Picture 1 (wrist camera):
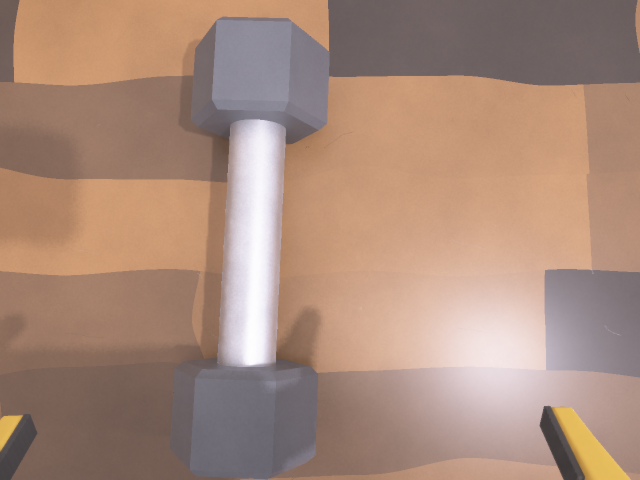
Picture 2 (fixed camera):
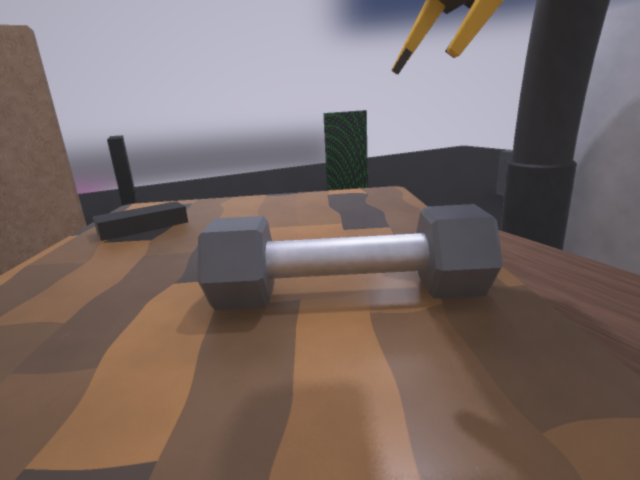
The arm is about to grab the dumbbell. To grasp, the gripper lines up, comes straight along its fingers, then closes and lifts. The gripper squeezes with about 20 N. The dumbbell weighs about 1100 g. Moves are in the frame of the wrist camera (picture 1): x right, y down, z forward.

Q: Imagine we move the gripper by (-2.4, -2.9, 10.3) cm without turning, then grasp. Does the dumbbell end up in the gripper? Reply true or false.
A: false
